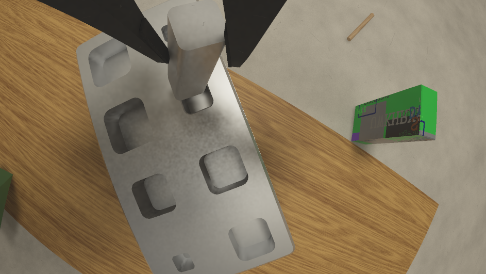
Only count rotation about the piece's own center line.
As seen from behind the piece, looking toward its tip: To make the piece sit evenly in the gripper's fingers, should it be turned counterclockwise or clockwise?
Clockwise
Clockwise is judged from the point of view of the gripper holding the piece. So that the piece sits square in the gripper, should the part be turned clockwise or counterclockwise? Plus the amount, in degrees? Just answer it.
Clockwise, 28°
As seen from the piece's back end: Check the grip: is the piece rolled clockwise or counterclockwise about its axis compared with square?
Counterclockwise
